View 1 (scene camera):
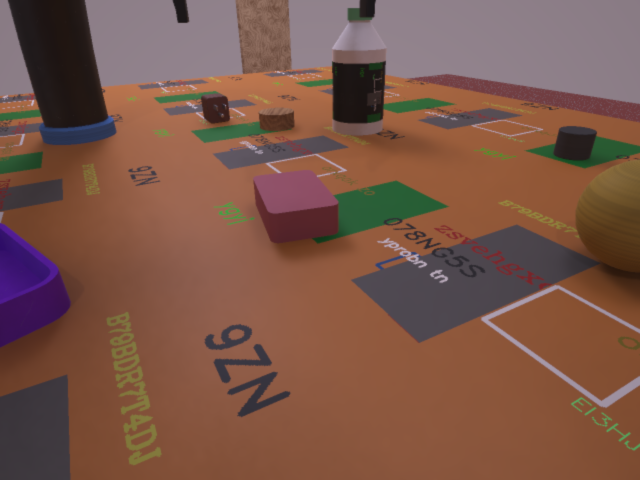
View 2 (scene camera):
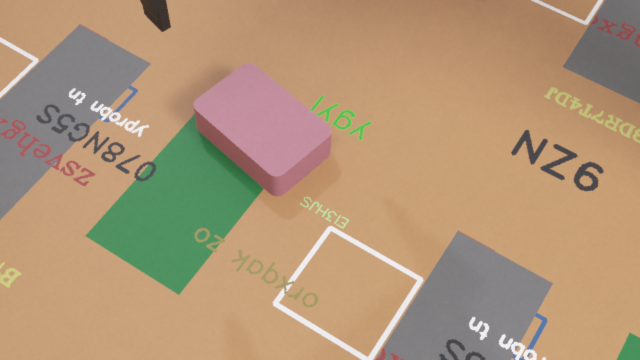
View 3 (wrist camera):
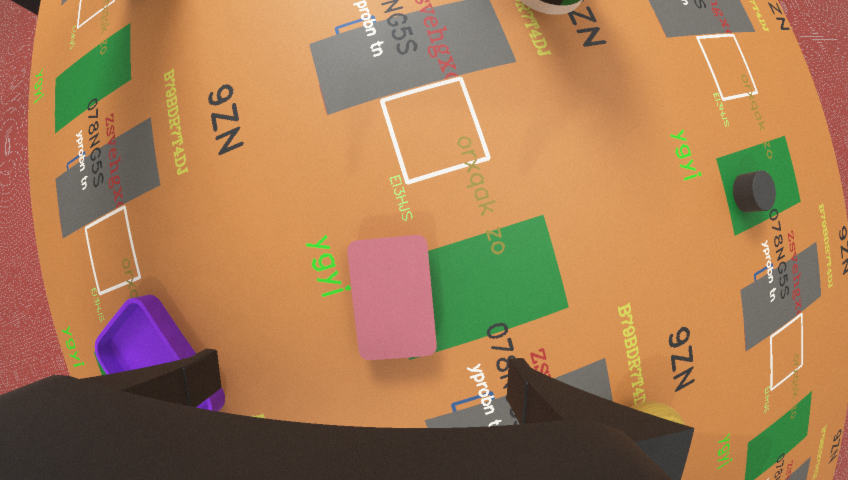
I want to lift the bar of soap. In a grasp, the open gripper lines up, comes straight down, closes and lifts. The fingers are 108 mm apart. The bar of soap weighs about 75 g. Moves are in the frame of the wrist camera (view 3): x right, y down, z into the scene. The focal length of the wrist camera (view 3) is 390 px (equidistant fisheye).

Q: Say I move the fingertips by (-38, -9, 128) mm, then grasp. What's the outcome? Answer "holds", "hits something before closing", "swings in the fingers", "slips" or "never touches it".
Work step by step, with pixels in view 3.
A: Open fingertips: (260, 296) and (412, 300)
Their height above the table: 12 mm
Way in: a finger hits the bar of soap at (419, 314).
Answer: hits something before closing

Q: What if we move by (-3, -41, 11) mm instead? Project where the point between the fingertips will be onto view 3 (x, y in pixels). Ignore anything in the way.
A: (348, 264)

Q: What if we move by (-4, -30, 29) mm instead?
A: (355, 286)
